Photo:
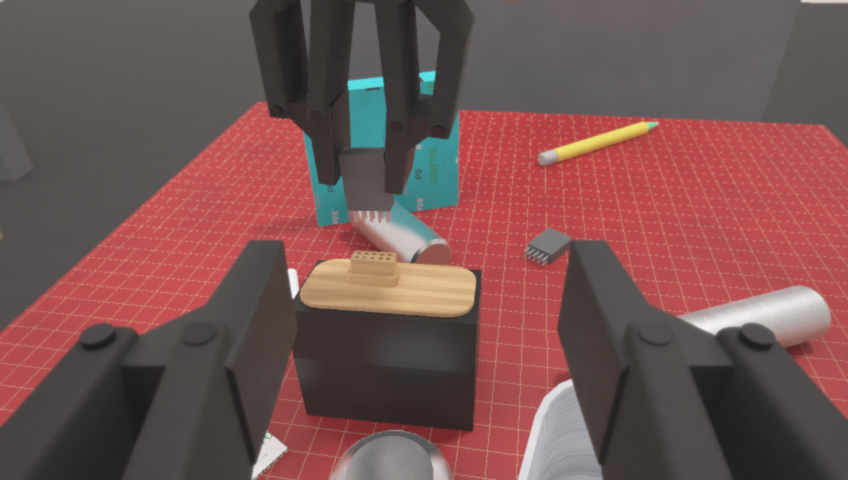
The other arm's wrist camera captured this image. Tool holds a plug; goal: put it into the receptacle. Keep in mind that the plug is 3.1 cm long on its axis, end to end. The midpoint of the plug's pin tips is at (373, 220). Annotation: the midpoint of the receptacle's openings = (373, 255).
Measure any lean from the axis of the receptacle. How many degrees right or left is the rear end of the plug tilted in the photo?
4° left.
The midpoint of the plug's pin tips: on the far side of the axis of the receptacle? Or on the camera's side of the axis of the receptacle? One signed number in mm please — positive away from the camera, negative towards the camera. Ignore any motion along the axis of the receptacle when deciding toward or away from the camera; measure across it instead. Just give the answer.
1.9
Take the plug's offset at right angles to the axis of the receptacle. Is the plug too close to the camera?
No.
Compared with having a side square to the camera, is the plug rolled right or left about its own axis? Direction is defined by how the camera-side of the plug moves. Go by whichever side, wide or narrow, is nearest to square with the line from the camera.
left
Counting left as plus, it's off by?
-0.7 mm
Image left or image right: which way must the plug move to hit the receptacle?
Image left
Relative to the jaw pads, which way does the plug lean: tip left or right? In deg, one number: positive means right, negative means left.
8
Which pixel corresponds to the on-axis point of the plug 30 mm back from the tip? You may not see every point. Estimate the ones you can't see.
(363, 154)
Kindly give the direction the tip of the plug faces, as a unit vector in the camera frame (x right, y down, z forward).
[0.07, 0.87, 0.49]
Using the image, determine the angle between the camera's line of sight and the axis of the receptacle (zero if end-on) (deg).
61°
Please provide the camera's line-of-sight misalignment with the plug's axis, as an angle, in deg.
62°
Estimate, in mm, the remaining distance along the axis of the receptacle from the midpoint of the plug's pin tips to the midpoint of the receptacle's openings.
16.3 mm
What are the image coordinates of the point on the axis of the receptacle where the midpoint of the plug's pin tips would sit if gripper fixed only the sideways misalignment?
(371, 222)
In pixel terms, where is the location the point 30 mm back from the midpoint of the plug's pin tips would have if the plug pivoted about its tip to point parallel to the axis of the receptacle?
(369, 152)
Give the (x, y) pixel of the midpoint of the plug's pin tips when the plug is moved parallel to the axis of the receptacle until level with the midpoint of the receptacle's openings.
(374, 253)
